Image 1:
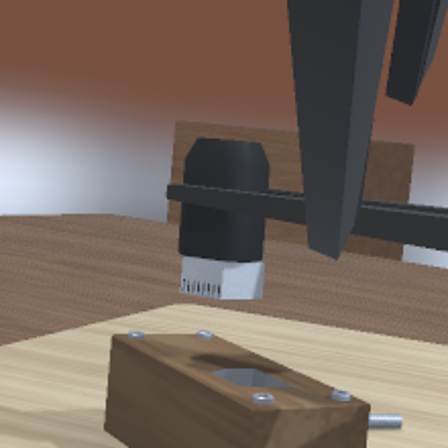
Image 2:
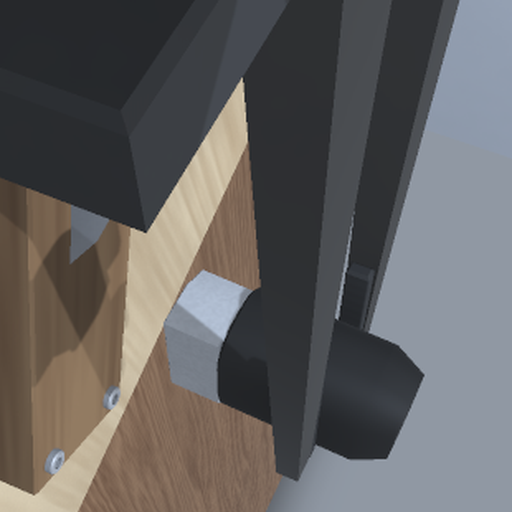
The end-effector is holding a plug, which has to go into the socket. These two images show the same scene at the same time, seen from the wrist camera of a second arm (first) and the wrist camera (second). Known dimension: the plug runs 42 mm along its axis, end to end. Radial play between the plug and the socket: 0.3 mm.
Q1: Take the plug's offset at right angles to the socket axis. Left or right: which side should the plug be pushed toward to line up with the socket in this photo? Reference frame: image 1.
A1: right
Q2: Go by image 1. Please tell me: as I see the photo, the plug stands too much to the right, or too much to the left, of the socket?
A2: Too much to the left
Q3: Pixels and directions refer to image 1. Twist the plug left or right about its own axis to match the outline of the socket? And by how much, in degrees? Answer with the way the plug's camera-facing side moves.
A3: 24° left
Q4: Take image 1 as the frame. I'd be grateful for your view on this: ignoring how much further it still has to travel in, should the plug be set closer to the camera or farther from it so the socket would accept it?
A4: closer
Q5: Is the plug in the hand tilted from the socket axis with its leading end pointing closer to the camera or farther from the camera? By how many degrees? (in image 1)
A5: 2° closer
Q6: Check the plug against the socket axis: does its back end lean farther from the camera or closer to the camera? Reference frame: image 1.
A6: farther
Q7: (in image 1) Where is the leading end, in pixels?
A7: [216, 295]
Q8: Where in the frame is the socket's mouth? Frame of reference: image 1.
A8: [248, 377]
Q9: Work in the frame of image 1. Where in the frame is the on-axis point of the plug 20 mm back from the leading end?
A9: [222, 222]
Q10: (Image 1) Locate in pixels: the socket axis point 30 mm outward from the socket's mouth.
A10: [259, 264]
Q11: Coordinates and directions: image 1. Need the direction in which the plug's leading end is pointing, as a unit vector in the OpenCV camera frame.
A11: [-0.08, 0.99, 0.08]
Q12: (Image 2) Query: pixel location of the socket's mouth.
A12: [94, 189]
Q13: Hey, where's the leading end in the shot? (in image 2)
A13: [185, 323]
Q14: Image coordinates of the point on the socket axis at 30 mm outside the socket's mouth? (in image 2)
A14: [260, 250]
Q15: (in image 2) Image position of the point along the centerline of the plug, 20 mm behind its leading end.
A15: [287, 367]
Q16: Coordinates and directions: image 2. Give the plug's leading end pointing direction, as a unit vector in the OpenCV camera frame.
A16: [-0.90, -0.41, 0.13]
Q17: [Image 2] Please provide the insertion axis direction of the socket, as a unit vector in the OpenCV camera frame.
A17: [-0.91, -0.38, 0.16]
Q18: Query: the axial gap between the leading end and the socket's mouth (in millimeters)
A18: 18.4
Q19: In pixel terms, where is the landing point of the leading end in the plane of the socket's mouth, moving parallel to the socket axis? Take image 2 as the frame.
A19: [94, 287]
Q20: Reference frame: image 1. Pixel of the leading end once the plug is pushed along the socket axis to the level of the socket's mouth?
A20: [210, 361]
